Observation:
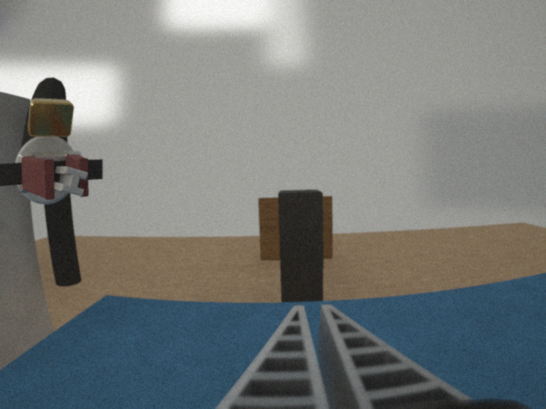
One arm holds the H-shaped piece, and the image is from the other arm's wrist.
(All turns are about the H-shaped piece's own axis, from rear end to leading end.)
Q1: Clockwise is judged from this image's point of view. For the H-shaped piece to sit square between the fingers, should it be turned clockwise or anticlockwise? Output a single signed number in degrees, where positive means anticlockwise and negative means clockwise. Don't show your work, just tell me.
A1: 17.2

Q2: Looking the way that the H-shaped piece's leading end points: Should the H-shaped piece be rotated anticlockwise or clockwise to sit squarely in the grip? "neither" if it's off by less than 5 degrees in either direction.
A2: Clockwise

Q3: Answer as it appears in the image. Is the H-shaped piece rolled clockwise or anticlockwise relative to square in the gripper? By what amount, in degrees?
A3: 17.2 degrees clockwise

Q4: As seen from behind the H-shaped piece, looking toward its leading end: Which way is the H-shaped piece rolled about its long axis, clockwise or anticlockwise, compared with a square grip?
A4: Anticlockwise
